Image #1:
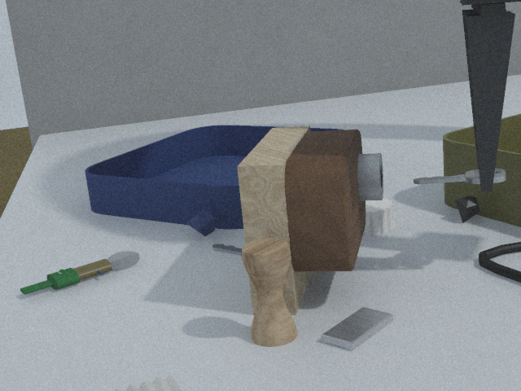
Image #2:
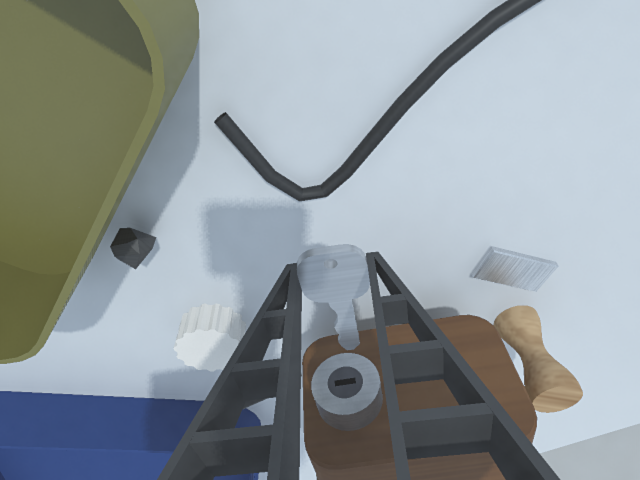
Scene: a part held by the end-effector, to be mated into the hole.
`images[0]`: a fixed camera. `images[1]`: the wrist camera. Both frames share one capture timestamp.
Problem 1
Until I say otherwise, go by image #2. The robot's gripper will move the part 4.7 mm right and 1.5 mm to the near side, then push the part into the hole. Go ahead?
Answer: No. That move goes the wrong way. Swing the part's rear end 2 degrees to the far side, pivoting on its tip. Turn it 2 degrees counterclockwise, as seen from its rear end. Shift the part 4.7 mm left and 1.5 mm to the near side. Then guide it straight in.
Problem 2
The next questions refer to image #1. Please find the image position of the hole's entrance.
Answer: x=381, y=176
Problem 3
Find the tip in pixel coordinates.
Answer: x=413, y=181
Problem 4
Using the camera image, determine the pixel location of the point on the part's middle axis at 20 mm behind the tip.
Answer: x=450, y=178
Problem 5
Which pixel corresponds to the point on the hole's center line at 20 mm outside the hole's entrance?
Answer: x=417, y=175
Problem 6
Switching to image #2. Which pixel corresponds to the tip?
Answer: x=350, y=347
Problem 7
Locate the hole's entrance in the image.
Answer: x=345, y=381
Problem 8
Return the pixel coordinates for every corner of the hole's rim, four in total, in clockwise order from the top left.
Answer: x=334, y=380, x=355, y=377, x=356, y=383, x=335, y=386
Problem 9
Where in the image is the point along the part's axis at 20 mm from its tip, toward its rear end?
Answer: x=342, y=312
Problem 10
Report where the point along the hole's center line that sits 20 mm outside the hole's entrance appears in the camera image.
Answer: x=337, y=350
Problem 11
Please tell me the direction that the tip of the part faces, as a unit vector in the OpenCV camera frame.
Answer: [0.17, 0.74, 0.65]
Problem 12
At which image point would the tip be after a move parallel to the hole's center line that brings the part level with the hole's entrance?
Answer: x=356, y=375
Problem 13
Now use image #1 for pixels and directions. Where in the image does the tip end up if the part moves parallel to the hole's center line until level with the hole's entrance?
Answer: x=381, y=182
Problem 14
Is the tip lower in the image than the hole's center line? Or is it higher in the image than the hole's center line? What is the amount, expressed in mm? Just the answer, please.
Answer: 3.2 mm lower
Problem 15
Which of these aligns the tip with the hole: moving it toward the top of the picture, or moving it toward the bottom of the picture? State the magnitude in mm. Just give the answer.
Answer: 3.2 mm up
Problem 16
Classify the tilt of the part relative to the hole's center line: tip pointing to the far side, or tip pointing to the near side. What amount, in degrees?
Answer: 1 degree to the far side
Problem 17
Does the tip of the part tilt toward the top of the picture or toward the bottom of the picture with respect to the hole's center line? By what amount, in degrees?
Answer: 2 degrees down
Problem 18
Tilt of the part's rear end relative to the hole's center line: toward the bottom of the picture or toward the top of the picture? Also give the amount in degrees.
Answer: 2 degrees up
